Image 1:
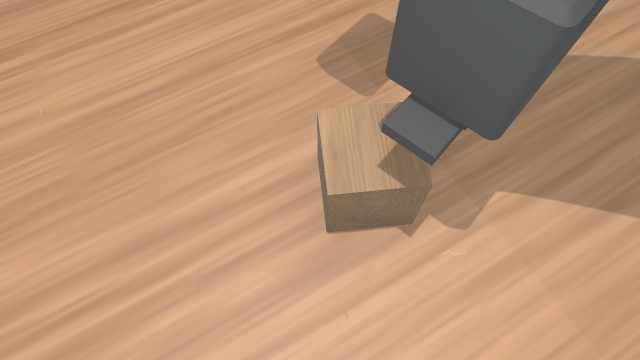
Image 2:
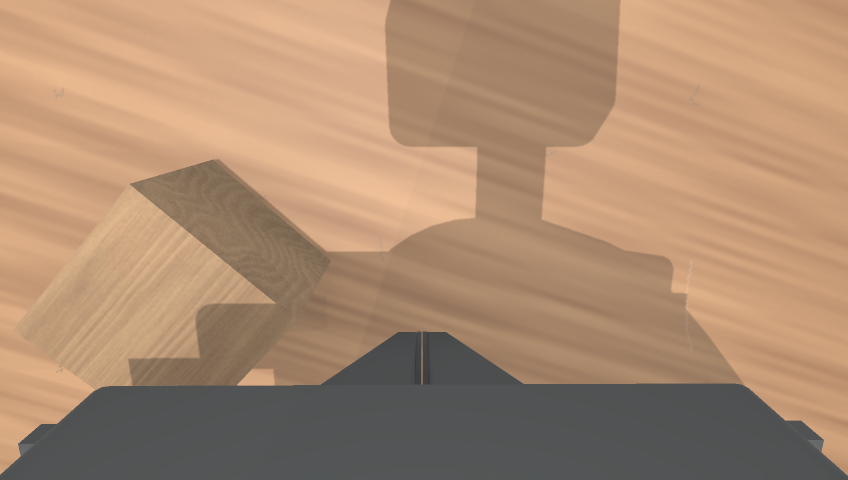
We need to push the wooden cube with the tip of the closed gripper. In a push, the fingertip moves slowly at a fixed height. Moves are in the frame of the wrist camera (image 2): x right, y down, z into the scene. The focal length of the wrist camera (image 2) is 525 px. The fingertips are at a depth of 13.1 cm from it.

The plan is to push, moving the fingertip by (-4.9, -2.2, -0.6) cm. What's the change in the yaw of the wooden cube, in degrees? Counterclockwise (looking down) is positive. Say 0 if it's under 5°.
46
